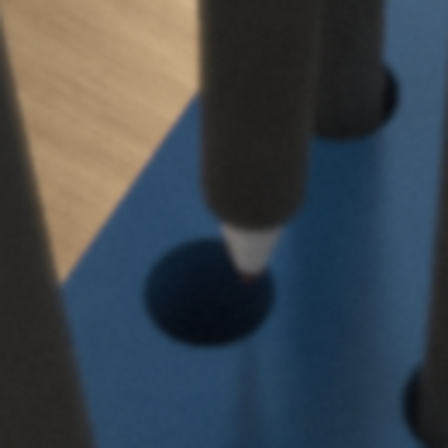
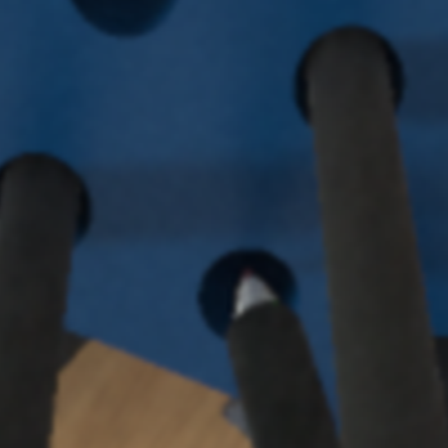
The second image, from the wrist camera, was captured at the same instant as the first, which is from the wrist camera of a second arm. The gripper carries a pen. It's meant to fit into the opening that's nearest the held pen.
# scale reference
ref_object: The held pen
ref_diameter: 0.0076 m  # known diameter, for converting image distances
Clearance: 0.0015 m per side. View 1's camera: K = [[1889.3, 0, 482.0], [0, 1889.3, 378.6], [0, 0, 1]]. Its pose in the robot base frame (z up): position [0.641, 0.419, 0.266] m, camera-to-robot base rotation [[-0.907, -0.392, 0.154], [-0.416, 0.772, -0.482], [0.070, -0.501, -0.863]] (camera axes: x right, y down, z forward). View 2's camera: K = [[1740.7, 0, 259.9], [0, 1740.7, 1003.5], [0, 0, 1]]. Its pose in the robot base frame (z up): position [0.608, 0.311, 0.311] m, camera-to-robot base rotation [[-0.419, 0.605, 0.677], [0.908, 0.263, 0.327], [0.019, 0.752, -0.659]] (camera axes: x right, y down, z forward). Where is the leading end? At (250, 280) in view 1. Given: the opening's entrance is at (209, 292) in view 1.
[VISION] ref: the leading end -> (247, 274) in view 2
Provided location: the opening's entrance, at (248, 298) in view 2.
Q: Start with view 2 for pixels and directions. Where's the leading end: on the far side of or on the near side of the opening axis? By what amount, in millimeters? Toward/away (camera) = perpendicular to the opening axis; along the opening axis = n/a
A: Near side, 3 mm

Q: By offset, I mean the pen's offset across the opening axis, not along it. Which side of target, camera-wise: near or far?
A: Near.

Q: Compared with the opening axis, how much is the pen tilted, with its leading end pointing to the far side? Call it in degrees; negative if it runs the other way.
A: 3

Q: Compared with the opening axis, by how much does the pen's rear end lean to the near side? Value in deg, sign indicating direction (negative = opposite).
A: 3

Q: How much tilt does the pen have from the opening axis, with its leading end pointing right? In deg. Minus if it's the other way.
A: -6
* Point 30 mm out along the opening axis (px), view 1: (185, 47)
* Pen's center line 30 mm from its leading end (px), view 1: (257, 72)
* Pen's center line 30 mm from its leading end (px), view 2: (287, 414)
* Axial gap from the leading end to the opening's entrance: 2 mm
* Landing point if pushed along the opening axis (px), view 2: (247, 266)
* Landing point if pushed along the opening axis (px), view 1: (251, 292)
